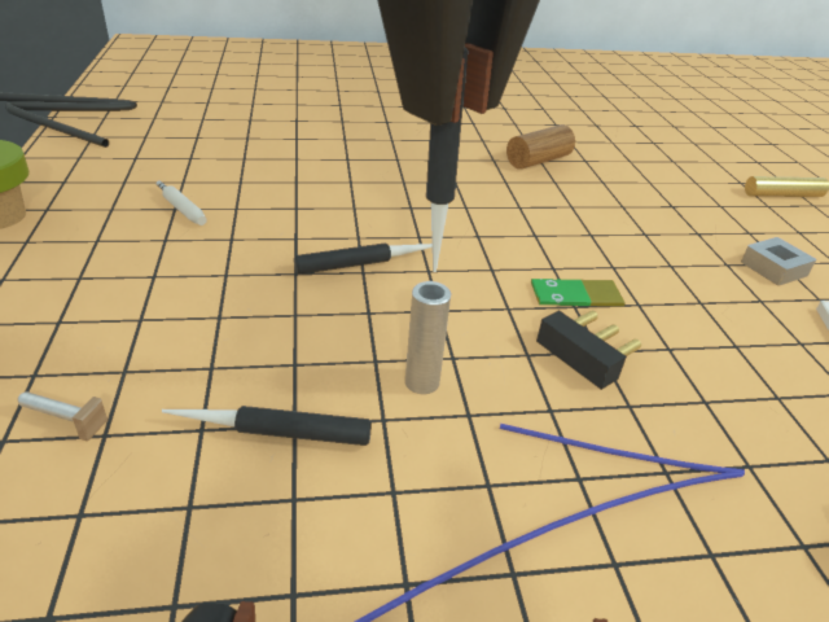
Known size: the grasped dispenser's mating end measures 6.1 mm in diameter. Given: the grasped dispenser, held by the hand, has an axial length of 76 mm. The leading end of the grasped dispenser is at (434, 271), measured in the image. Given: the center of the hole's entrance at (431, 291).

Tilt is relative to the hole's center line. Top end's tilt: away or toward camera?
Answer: away

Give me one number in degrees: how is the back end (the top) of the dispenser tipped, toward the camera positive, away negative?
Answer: -3°

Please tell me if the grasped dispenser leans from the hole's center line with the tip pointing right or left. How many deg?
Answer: 1° right

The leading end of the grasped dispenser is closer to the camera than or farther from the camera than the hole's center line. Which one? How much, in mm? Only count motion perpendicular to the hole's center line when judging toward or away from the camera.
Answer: 0.3 mm closer

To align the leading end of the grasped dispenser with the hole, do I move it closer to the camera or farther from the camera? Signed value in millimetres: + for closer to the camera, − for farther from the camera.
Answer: -0.3
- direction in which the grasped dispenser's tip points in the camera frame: [-0.05, 0.82, 0.56]
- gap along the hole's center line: 9.1 mm
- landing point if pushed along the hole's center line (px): (432, 292)
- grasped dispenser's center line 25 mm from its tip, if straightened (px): (441, 208)
